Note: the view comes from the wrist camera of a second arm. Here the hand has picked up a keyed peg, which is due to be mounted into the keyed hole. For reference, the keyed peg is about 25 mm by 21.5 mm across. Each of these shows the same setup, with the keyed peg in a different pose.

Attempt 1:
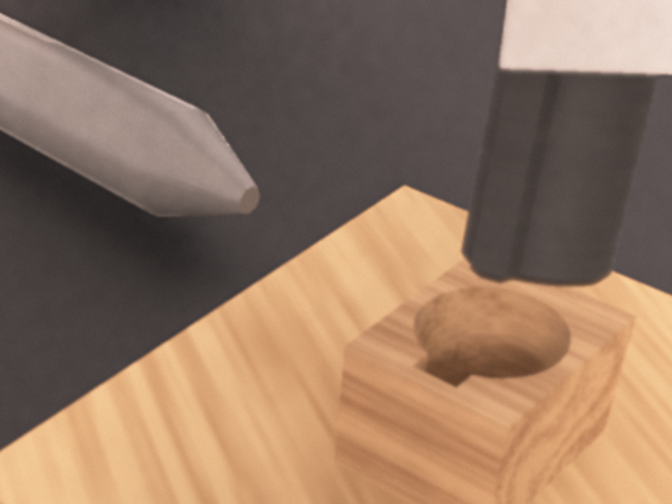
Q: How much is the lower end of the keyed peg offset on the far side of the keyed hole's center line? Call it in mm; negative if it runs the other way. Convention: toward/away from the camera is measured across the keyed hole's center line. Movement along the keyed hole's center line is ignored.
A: -2.1
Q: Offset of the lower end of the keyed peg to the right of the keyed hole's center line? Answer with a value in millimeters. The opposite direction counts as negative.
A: 4.2
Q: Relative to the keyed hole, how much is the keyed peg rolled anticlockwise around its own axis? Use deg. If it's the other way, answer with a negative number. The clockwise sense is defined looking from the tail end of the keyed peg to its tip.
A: 1
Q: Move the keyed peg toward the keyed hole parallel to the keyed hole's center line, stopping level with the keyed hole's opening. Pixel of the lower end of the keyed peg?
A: (518, 342)
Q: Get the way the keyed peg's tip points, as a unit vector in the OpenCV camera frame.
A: [-0.09, 0.89, 0.44]

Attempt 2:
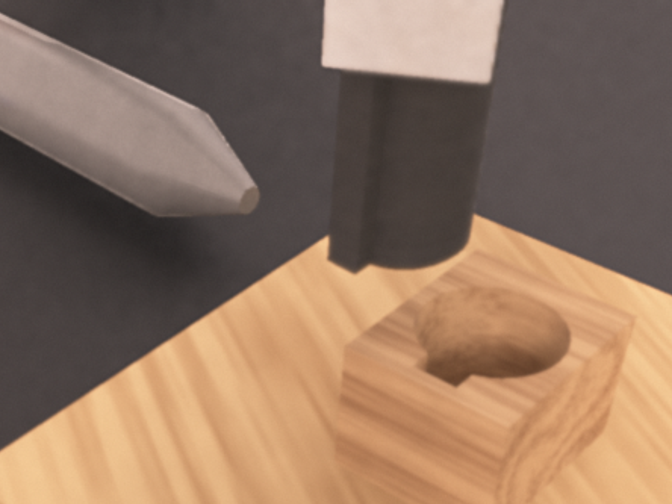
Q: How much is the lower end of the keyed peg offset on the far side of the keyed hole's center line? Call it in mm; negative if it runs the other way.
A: 7.3
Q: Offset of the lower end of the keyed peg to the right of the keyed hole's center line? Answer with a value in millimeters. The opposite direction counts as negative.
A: -16.2
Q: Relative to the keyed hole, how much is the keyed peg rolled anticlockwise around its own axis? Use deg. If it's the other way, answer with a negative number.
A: -1
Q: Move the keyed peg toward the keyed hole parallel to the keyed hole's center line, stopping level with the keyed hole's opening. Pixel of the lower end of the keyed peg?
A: (392, 292)
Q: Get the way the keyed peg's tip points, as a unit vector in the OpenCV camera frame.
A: [0.02, 0.70, 0.71]

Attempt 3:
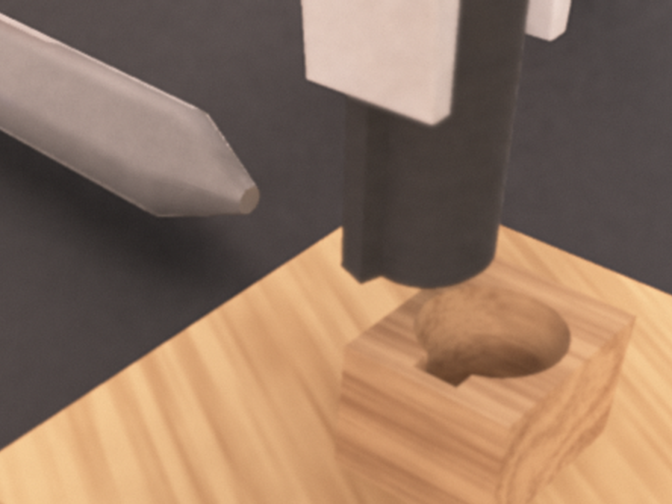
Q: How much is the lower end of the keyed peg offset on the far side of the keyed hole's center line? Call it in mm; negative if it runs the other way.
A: 11.2
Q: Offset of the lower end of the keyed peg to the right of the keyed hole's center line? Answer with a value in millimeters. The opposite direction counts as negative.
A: -11.9
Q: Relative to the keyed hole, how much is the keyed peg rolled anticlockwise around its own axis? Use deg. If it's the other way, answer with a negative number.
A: -20
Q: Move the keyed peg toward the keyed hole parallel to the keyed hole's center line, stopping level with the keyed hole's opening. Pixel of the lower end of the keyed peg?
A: (422, 281)
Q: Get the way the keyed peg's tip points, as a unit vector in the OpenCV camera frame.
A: [0.07, 0.68, 0.73]

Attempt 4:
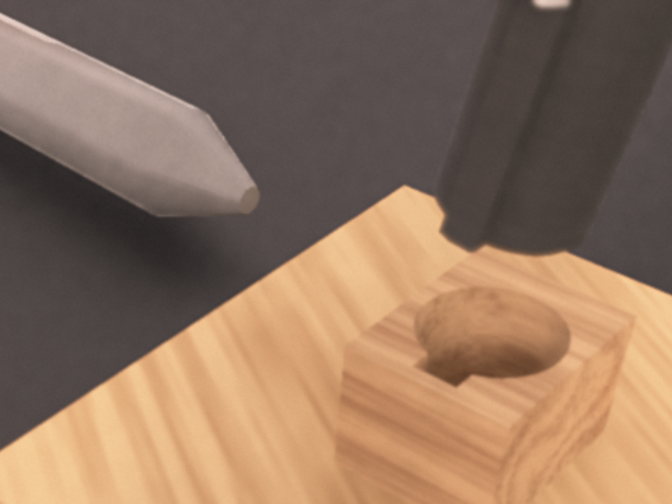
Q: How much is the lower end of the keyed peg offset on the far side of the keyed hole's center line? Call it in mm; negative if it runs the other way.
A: -11.2
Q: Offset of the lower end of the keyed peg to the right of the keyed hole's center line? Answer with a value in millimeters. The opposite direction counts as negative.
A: -0.7
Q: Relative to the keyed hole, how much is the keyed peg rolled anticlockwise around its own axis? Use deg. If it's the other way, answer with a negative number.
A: 2
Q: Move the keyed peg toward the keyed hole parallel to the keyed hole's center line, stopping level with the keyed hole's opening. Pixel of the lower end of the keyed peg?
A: (479, 373)
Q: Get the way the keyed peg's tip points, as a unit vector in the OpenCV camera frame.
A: [-0.16, 0.69, 0.70]

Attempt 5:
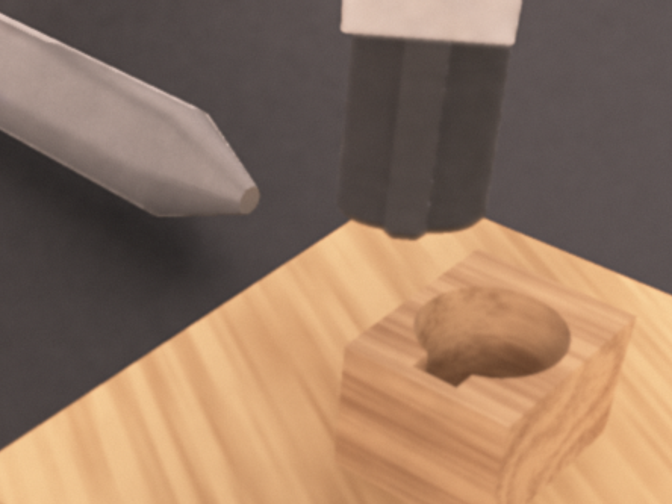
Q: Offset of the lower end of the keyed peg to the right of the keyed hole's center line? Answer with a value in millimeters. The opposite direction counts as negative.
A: -14.6
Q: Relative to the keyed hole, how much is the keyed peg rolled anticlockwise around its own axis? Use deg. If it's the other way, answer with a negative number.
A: 31
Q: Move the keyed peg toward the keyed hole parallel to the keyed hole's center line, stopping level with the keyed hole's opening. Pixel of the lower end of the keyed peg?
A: (395, 330)
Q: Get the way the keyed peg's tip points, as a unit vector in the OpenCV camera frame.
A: [-0.03, 0.87, 0.49]

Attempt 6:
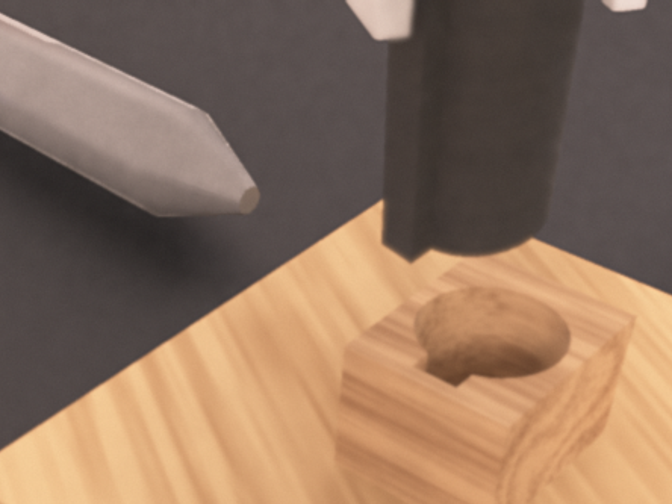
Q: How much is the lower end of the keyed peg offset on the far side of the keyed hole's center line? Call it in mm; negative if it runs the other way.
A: -7.2
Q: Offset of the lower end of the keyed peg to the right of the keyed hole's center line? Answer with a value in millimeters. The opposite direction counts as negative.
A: -6.1
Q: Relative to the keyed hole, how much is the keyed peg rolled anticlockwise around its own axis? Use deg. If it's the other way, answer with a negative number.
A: -8
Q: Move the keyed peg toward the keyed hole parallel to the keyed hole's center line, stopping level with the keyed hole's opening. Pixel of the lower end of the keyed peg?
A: (446, 353)
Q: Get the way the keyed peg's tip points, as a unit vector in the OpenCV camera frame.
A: [0.11, 0.57, 0.82]

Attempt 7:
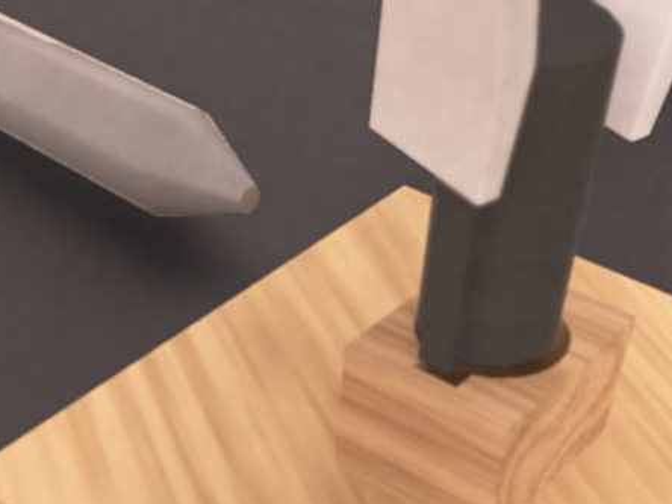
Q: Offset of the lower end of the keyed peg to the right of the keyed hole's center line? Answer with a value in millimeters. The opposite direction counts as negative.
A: -1.0
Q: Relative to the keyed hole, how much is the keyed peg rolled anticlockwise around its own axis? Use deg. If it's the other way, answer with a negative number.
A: 0
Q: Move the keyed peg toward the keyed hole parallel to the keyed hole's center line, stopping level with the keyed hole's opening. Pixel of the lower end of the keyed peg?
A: (485, 330)
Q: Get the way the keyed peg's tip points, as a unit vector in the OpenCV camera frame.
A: [0.03, 0.70, 0.72]

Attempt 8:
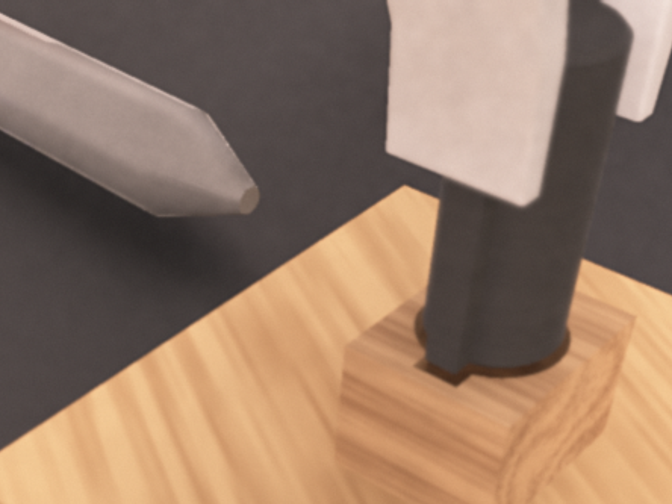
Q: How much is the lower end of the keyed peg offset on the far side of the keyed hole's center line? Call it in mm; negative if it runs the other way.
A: 0.0
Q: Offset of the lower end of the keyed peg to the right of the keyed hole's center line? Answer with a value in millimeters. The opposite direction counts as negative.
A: 0.0
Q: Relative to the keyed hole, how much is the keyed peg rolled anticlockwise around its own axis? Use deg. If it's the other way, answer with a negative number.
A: 0
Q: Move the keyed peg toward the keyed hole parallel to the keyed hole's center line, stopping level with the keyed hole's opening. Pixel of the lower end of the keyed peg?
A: (491, 330)
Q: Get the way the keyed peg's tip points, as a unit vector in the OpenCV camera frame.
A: [0.02, 0.70, 0.71]
